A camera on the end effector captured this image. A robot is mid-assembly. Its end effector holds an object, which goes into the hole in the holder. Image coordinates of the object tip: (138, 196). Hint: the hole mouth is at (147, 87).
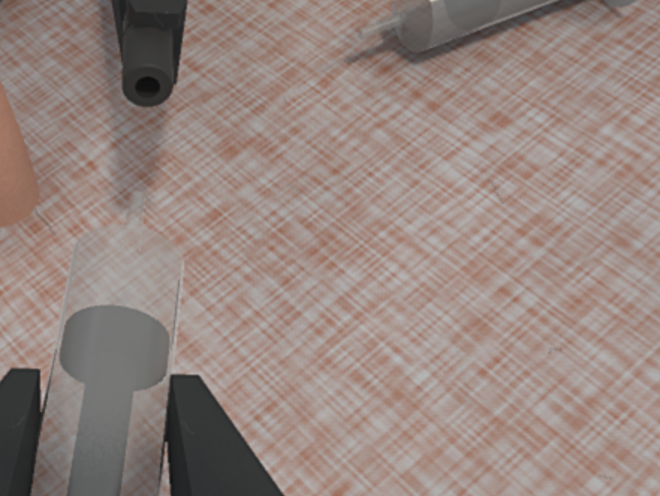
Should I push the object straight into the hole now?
No. Tilt the object's rear end 6° right, pivoting on its tip. Shift the object 2 mm right and 3 mm to the near side. Then guide it straight in.
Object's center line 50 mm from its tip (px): (105, 413)
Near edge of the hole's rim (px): (147, 76)
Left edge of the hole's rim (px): (134, 87)
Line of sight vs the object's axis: 47°
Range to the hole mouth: 17.6 cm
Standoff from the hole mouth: 29 mm
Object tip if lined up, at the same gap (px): (146, 185)
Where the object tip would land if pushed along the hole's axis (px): (139, 98)
